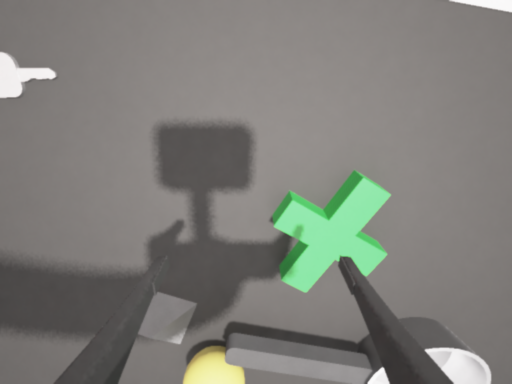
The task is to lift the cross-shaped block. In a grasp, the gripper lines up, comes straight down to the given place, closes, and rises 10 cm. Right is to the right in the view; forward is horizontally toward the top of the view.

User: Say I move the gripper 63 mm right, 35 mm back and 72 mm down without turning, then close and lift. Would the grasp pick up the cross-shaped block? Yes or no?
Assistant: Yes
